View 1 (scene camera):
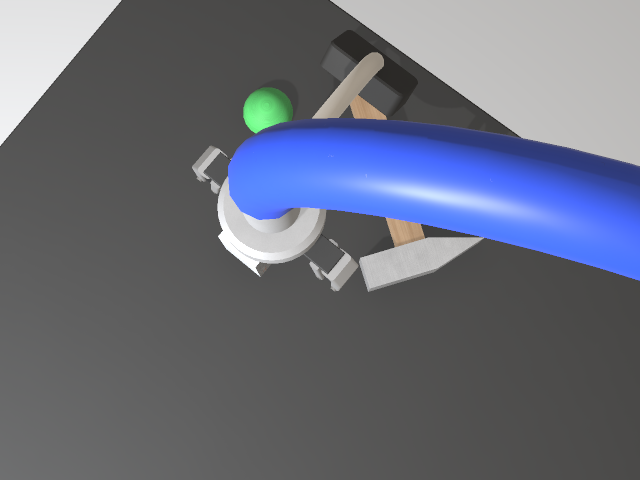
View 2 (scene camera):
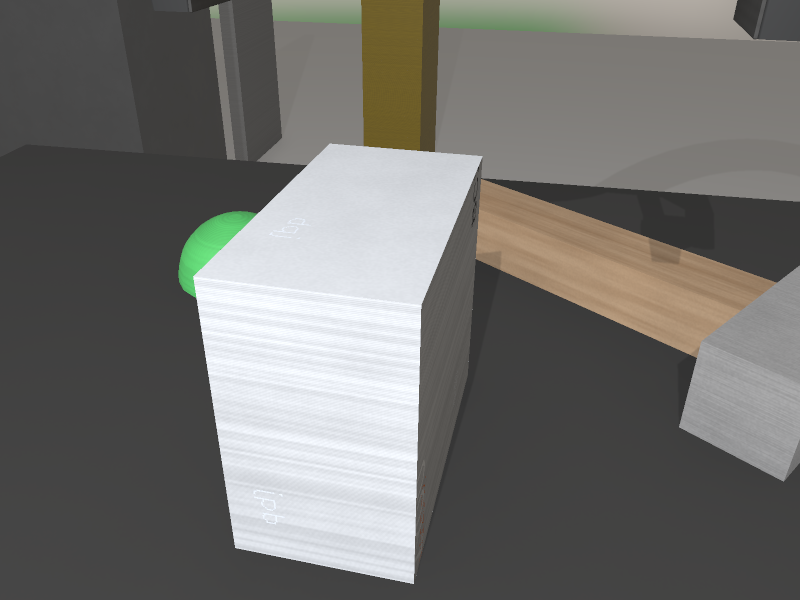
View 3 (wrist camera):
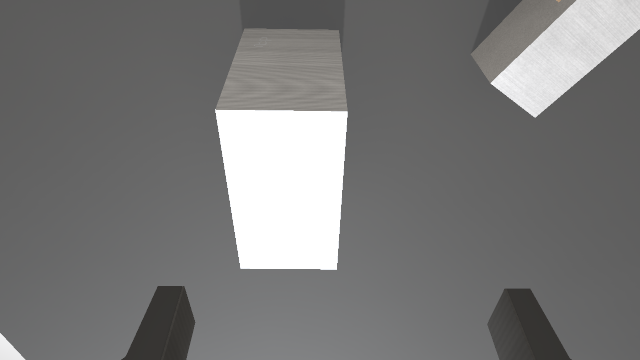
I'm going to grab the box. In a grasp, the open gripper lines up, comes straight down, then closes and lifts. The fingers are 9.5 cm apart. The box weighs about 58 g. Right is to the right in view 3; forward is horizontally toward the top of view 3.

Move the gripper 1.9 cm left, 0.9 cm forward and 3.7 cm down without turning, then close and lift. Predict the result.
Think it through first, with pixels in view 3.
Open fingertips: [157, 203] and [418, 206]
Their height above the table: 7.4 cm
Way in: clear.
Between the pads: nothing. They close 0.4 cm short of it.
Answer: The fingers miss it, and close on air.

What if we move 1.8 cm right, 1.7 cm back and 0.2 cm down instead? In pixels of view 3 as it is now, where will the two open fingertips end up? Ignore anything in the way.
[254, 328] and [533, 329]

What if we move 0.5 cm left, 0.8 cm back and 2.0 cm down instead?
[192, 268] and [456, 270]
